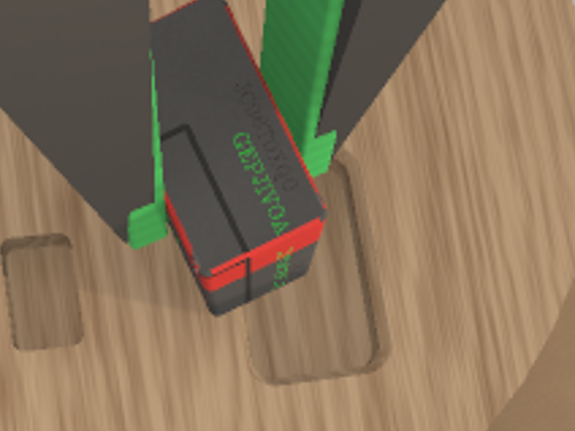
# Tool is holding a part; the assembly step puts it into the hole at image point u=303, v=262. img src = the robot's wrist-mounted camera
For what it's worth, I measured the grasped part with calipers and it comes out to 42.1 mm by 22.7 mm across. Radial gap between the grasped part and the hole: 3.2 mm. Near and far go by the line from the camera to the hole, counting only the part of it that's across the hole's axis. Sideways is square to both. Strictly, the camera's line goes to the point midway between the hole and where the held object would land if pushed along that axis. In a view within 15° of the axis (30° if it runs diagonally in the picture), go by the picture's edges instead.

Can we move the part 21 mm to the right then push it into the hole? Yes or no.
No. Tilt the part's tail end 7 degrees to the right and 9 degrees away from the viewer, pivoting on its leading end. Twist it 16 degrees clockwise, as seen from its tail end. Then make that move, and guide it straight in.
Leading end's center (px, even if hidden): (219, 208)
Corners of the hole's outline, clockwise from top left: (220, 162), (348, 150), (386, 362), (255, 379)
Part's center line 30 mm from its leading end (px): (212, 142)
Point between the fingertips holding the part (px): (212, 176)
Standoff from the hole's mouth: 2 mm
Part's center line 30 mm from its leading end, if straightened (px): (243, 128)
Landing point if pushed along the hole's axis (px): (218, 213)
